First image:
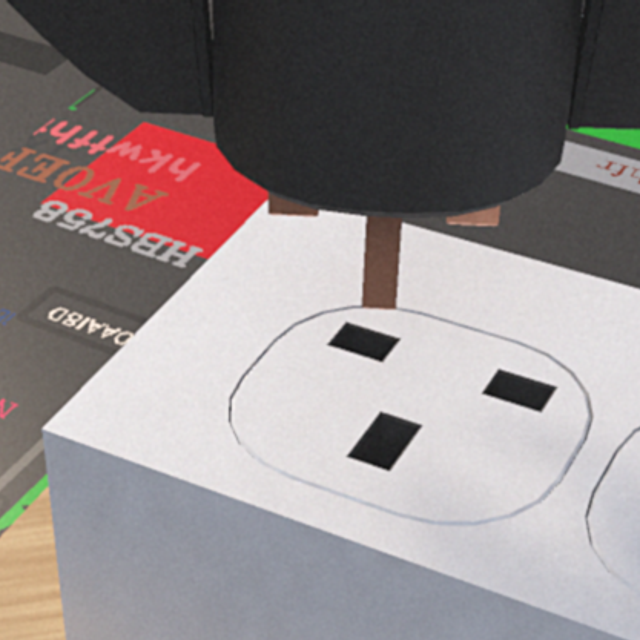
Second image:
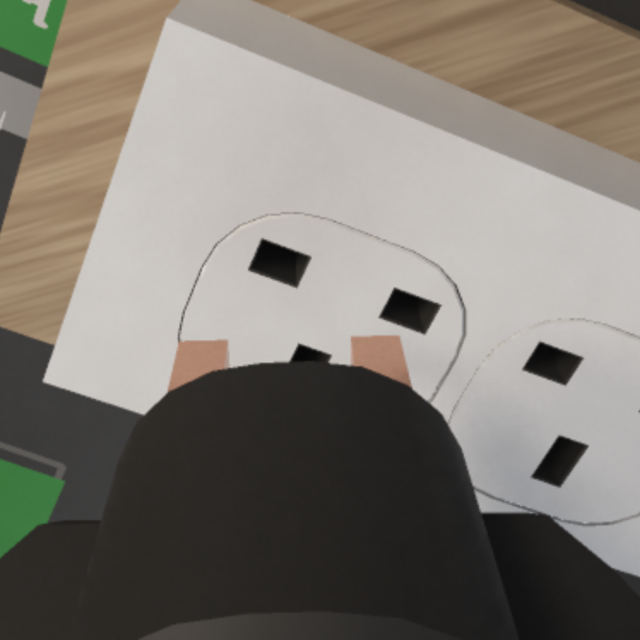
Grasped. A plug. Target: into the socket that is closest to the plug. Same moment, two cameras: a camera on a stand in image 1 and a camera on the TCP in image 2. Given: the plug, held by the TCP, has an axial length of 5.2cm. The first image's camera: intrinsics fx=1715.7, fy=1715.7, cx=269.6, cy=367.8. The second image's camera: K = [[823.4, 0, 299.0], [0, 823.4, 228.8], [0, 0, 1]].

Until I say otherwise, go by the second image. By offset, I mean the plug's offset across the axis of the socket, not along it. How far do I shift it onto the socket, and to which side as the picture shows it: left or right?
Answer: 4.5 mm to the right
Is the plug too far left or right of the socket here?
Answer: left
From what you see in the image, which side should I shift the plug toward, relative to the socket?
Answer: The right
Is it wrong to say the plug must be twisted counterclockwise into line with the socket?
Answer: Yes
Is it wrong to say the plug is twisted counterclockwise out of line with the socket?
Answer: No
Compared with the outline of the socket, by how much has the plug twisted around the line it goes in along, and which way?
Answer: Anticlockwise, 24°.
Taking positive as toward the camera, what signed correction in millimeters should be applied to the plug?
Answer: -1.8 mm
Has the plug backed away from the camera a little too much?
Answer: No
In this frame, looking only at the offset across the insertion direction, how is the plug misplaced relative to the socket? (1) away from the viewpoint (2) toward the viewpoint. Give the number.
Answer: 2
